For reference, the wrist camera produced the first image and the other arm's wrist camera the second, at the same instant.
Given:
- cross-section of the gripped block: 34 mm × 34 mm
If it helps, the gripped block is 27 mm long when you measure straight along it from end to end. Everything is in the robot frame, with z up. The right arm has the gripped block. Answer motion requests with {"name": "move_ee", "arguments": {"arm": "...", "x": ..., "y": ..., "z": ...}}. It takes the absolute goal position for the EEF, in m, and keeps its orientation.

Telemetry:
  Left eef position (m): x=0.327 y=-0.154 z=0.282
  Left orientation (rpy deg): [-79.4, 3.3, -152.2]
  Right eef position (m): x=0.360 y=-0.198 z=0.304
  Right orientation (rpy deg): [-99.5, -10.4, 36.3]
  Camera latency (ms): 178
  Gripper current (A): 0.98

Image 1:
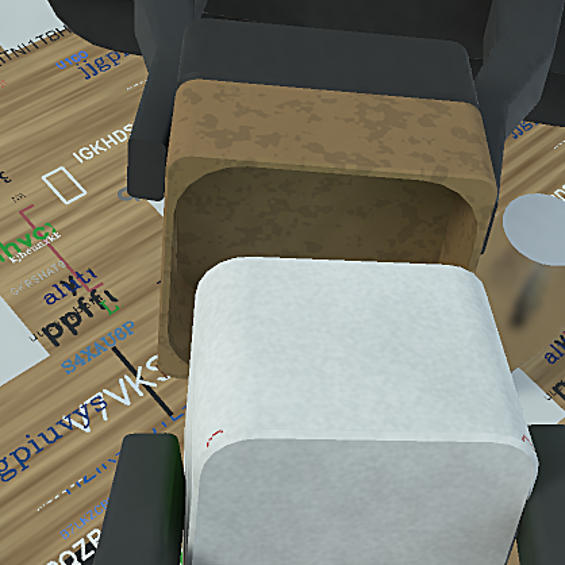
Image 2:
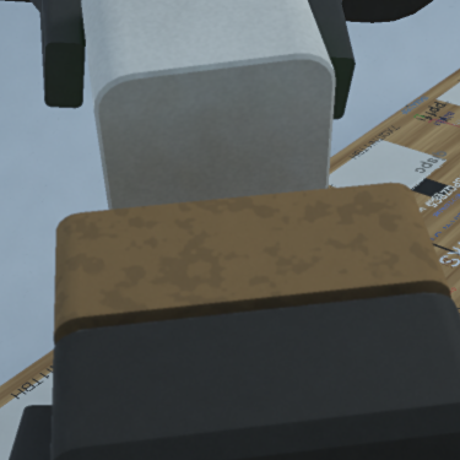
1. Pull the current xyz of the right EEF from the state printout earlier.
x=0.360 y=-0.198 z=0.304
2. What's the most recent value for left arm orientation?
[-79.4, 3.3, -152.2]
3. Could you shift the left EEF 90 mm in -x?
{"name": "move_ee", "arguments": {"arm": "left", "x": 0.237, "y": -0.154, "z": 0.282}}
